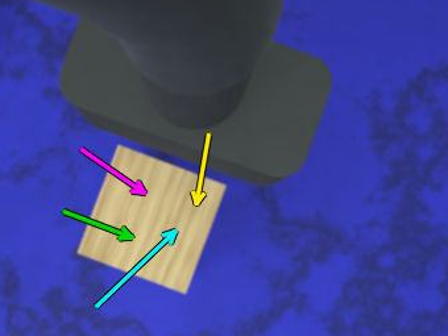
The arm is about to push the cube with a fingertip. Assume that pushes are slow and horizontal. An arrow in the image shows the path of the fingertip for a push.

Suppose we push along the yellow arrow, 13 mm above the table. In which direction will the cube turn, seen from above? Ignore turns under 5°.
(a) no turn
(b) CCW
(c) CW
c
